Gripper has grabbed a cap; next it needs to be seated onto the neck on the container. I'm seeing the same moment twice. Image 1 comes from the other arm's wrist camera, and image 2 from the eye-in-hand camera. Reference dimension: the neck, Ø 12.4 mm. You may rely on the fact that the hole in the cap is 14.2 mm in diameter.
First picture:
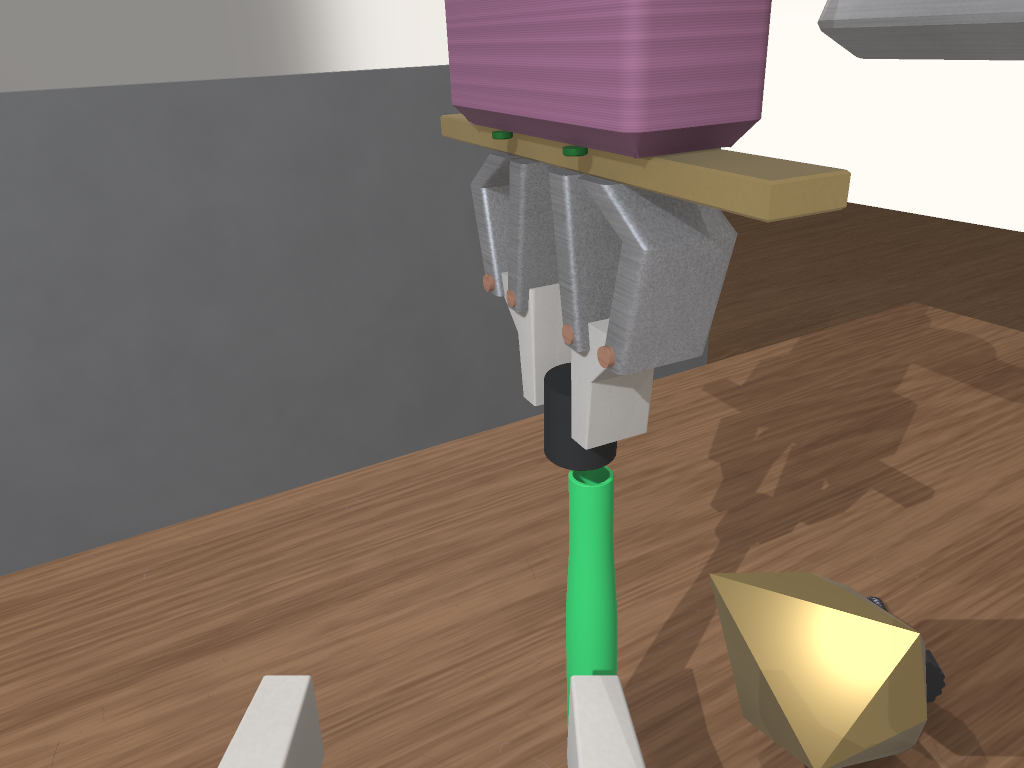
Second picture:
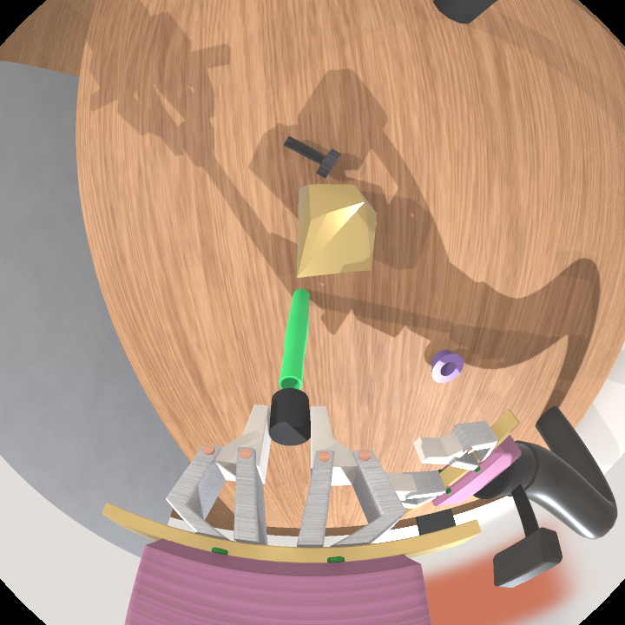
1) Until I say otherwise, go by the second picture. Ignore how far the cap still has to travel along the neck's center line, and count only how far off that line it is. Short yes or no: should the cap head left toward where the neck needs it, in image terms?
Yes

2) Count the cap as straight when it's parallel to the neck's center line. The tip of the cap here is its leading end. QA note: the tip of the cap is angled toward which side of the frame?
Left

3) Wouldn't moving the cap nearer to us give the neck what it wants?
Yes

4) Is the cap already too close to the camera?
No

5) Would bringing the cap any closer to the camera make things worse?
No
